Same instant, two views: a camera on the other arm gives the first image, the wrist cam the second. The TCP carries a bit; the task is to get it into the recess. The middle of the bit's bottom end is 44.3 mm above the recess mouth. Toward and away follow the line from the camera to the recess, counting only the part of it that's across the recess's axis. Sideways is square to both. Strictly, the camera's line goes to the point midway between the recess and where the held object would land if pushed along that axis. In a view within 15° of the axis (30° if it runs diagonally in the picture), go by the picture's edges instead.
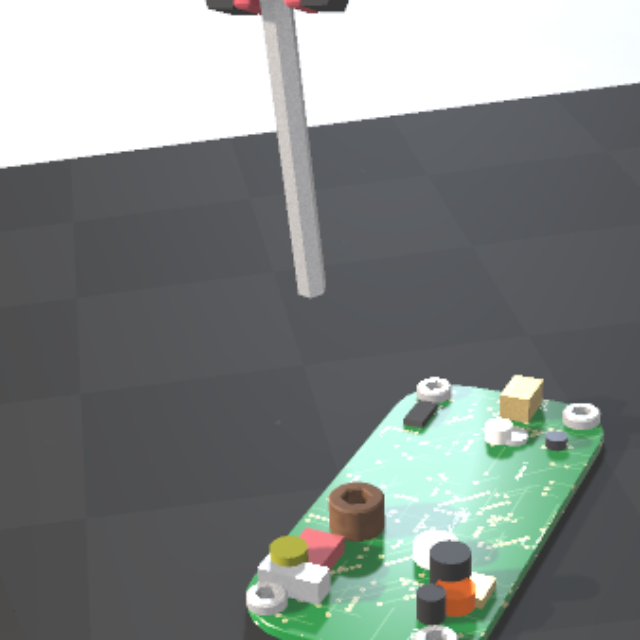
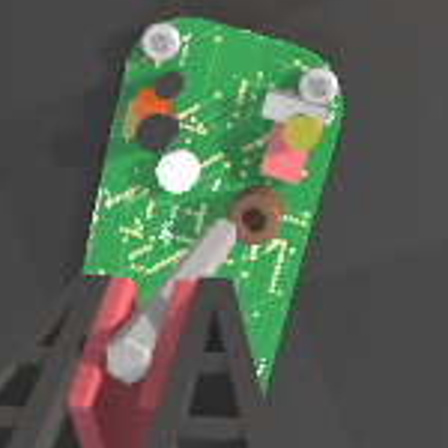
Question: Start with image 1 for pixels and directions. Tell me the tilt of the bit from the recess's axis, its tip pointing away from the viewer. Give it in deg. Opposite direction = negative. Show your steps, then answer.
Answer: If it were straight, the bit would be seen about 64° from end-on
It's seen about 58° from end-on
Its tail end leans 64 - 58 = 6° toward the viewer, so its tip points away from the viewer
=> 6
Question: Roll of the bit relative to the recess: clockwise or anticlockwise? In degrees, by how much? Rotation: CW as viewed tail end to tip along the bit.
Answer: Hard to tell from this view: probably between 1 deg clockwise and 29 deg anticlockwise. I'd look again from closer, or from another side.
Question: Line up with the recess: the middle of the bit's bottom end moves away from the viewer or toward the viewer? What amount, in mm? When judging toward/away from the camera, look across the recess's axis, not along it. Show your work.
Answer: Image 1: tip at (312, 291), recess at (356, 496)
Image 2: tip at (222, 232), recess at (252, 220)
Let g be the gap along the axis, d the offset away from image 1's camera, and s the offset to the right in image 1
s ≈ -5.5 mm
In image 1 it looks 30.4 mm out along the axis: 0.83 g + 0.56 d + 0.01 s = 30.4
In image 2 it looks -2.8 mm across the axis (right is positive): 0.62 d - 0.78 s = -2.8
Solving: g = 44.4 mm, d = -11.4 mm
=> 11.4 mm away
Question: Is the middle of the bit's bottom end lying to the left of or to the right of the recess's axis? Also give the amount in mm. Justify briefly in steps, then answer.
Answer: Tip at (312, 291), recess at (356, 496)
Gap along the axis ≈ 44.3 mm
Pushed straight in, it lands at (324, 536)
Its miss has a component of 33.3 px to the left
Scale that way ≈ 6.01 px/mm
Offset = 33.3 / 6.01 = 5.5 mm
=> 5.5 mm left
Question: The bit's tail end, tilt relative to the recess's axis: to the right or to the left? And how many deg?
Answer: 3 deg left
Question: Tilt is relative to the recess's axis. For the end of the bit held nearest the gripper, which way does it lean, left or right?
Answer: left
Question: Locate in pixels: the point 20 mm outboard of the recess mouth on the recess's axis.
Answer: (352, 394)
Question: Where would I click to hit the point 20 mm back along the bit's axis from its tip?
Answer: (297, 167)
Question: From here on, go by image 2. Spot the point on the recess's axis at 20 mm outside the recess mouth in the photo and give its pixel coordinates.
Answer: (232, 258)
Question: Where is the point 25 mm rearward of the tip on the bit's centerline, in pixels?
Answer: (189, 276)
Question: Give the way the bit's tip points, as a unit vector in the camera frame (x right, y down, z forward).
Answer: [-0.03, -0.21, 0.98]
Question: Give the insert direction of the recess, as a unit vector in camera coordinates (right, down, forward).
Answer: [0.01, -0.32, 0.95]
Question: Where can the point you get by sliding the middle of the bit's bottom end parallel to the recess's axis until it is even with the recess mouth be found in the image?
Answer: (270, 153)
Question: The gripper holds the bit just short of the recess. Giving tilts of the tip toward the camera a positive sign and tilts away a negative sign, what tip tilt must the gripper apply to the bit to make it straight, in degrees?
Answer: +7°
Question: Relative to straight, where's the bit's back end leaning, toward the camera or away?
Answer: It's leaning toward the camera.
